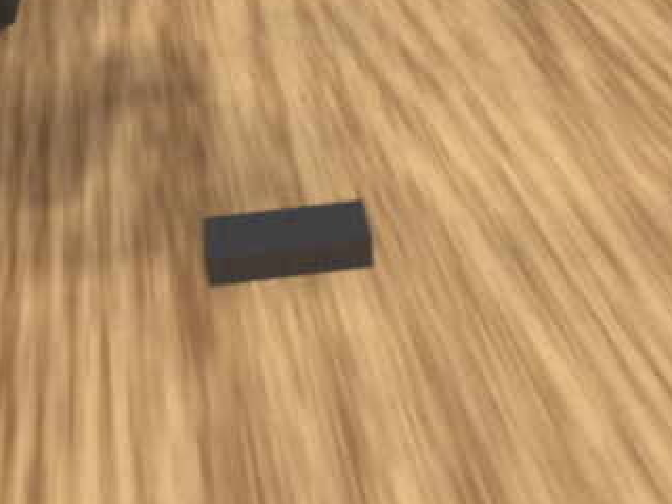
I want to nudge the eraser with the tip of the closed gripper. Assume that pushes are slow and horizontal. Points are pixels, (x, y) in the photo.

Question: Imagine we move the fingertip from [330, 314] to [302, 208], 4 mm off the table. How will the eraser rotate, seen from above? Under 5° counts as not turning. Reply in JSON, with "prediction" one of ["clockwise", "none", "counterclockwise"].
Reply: {"prediction": "counterclockwise"}
